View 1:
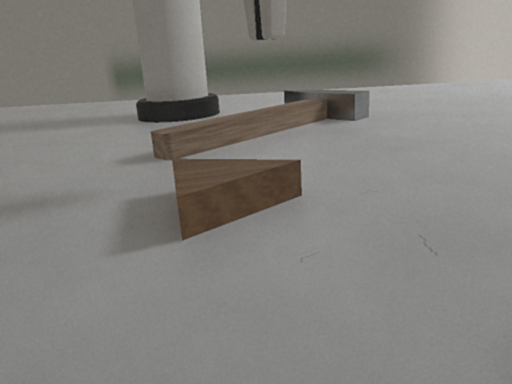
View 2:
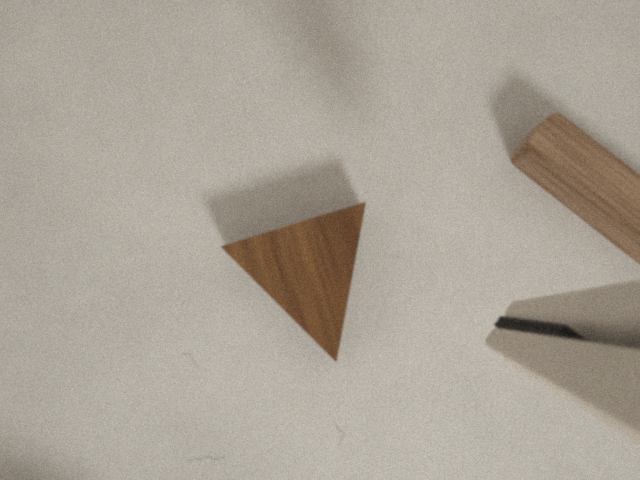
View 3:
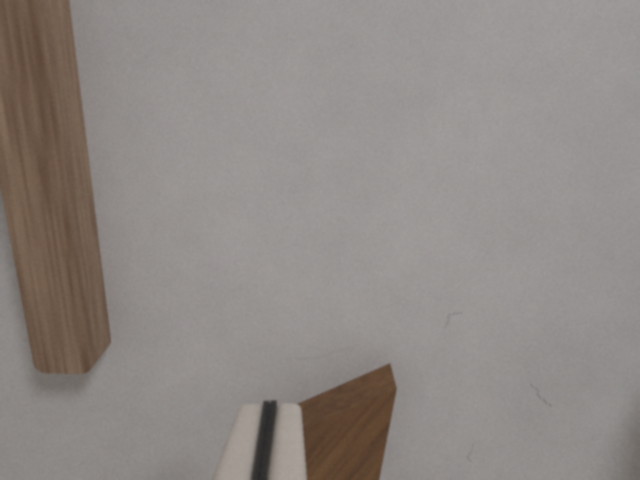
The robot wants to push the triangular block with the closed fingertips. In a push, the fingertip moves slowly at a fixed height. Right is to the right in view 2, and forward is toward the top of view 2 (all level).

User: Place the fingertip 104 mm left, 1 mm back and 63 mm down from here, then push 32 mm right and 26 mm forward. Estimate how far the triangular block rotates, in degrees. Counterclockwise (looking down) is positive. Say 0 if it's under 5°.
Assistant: -25
